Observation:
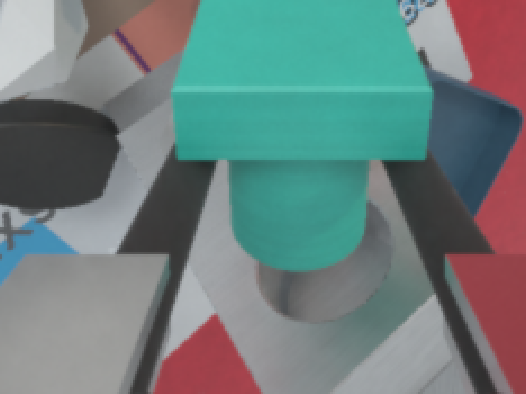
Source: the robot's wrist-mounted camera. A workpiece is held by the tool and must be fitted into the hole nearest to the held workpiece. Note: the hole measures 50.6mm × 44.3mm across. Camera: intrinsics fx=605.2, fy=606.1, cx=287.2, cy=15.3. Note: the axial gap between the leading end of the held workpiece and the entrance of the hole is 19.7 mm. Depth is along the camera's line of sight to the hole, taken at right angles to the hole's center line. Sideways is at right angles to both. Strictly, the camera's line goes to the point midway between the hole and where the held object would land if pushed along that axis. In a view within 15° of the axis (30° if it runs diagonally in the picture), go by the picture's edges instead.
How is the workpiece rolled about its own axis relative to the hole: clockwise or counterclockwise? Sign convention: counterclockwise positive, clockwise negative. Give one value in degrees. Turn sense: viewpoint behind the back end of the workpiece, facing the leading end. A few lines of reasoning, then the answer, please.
Across its leading end, its midline runs from (235,220) to (360,220)
Matched to the hole, that would run from (242,244) to (348,198)
So it's rolled about 31° clockwise
Final answer: -31
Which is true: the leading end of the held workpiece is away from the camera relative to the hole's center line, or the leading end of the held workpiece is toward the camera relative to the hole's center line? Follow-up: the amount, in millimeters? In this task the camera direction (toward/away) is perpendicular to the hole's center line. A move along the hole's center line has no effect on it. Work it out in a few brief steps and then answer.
Leading end at (297,220), hole at (322,249)
Gap along the axis ≈ 19.7 mm
Pushed straight in, it lands at (319,256)
Its miss has a component of 4.4 px toward the camera
Scale that way ≈ 2.73 px/mm
Offset = 4.4 / 2.73 = 1.6 mm
Final answer: 1.6 mm toward
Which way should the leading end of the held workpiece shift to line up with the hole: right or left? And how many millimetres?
1.9 mm right
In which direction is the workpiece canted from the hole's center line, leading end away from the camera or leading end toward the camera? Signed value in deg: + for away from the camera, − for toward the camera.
-2
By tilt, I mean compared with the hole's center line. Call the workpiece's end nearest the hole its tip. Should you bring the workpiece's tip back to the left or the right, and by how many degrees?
The right, 23°
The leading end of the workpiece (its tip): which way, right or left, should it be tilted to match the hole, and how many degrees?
Right, 23°
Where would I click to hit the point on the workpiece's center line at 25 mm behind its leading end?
(298,151)
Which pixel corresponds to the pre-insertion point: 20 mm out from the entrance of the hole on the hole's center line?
(300,212)
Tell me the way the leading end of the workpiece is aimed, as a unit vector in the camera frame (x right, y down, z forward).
[0.00, 0.91, 0.42]
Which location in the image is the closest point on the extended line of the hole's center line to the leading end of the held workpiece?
(301,213)
